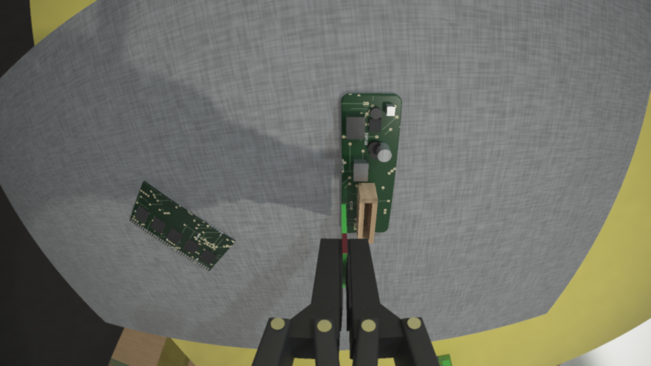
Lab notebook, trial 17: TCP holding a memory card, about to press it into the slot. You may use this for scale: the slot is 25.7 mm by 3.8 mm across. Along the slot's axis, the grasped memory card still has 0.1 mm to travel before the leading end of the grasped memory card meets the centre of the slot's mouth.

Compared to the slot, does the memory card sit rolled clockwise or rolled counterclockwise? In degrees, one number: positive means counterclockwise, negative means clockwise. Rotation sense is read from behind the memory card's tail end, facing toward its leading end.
-1
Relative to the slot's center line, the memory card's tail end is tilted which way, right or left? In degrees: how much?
0°
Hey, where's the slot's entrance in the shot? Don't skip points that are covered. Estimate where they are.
(367, 222)
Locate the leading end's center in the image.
(343, 222)
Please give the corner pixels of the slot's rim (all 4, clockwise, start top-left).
(364, 202), (372, 202), (369, 240), (362, 240)
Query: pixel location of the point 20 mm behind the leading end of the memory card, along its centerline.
(343, 251)
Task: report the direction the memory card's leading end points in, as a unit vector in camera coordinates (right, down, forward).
[0.03, -0.55, 0.83]
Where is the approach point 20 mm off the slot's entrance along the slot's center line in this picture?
(370, 251)
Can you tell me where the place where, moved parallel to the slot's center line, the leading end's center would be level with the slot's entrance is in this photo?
(343, 222)
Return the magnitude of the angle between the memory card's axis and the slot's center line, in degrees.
0
